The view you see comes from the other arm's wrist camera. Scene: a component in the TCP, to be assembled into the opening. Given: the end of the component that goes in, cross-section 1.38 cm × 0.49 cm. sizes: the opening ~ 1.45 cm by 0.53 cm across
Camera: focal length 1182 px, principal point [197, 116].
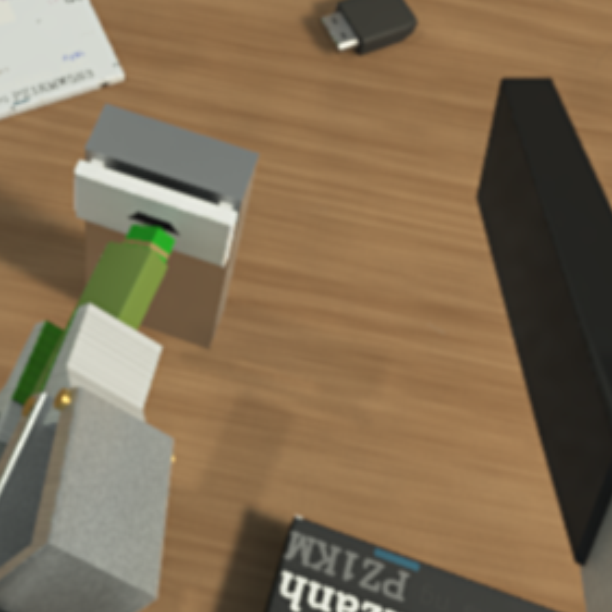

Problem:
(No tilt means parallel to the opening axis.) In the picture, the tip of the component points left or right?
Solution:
right
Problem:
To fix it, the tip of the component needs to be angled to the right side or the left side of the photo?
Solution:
It needs to be angled to the left side.
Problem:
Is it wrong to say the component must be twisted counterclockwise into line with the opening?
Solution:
Yes
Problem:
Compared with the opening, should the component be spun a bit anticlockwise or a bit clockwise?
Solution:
clockwise
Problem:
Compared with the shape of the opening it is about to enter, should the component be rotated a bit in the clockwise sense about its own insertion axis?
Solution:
Yes
